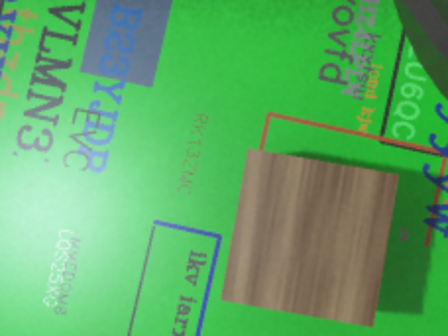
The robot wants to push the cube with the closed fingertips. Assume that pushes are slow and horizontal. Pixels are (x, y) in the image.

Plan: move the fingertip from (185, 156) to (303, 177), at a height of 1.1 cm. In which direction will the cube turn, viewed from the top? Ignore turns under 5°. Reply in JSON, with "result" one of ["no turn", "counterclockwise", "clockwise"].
{"result": "clockwise"}
